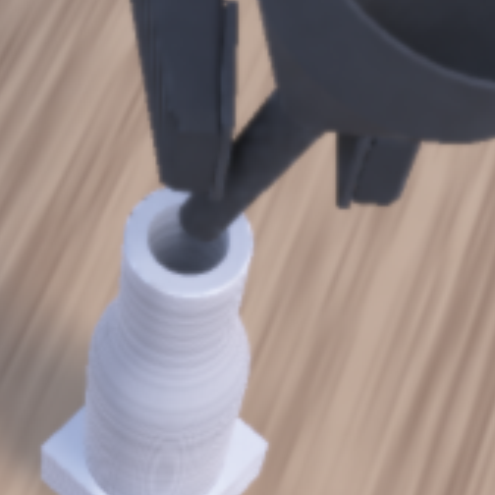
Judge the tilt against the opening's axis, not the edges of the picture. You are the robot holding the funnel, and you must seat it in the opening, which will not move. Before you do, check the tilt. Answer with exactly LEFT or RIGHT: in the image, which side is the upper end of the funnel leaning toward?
RIGHT

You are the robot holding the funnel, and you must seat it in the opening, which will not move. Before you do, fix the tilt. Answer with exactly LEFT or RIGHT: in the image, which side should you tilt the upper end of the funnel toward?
LEFT

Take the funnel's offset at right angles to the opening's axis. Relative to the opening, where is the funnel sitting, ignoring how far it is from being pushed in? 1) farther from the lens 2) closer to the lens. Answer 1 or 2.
2

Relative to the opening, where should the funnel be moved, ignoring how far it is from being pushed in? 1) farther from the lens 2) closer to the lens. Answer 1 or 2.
1

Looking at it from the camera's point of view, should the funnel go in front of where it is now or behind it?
behind

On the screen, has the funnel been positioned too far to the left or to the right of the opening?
It has been positioned too far to the right.

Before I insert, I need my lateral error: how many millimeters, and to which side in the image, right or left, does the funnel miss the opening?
1.2 mm, right
